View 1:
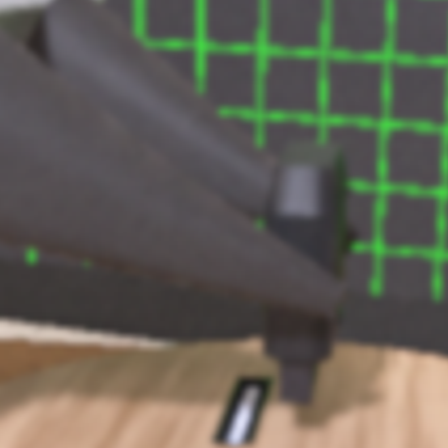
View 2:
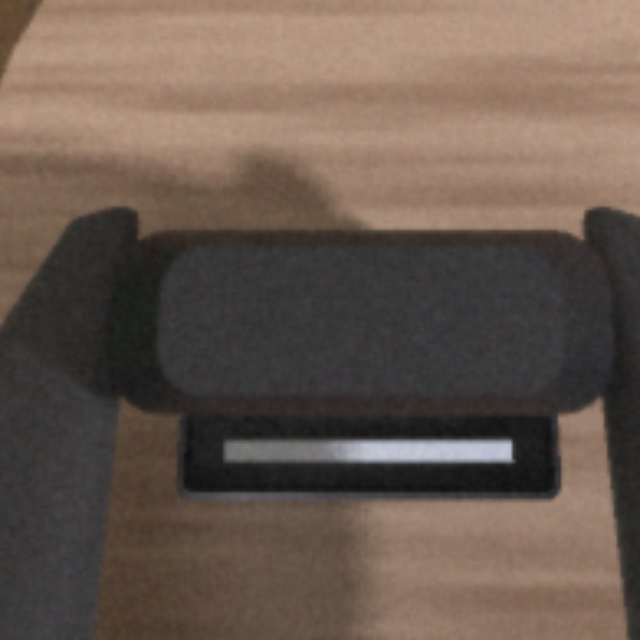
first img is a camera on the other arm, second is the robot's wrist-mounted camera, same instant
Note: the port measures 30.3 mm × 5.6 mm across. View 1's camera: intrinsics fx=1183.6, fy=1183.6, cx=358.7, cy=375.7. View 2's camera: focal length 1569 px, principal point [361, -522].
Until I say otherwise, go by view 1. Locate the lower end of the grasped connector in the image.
[303, 372]

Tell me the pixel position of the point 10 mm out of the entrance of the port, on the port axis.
[245, 349]

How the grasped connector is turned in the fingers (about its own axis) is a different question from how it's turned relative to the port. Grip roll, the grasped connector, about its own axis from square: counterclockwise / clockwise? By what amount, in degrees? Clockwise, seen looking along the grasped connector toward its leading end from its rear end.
0.0 degrees

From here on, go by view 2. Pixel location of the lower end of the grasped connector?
[361, 323]

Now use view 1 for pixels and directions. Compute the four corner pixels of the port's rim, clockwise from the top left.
[240, 376], [272, 378], [250, 445], [213, 443]

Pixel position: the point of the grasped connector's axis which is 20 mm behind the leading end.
[307, 251]

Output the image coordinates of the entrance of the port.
[244, 408]

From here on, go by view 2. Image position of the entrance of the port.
[368, 451]

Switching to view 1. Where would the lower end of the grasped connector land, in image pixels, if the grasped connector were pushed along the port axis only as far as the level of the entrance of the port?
[302, 410]

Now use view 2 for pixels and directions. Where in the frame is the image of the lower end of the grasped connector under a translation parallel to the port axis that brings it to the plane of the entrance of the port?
[361, 323]

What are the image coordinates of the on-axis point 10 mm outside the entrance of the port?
[369, 460]

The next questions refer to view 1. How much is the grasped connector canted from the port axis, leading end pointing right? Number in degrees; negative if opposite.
0.0

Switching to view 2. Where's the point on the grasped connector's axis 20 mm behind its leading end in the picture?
[361, 321]
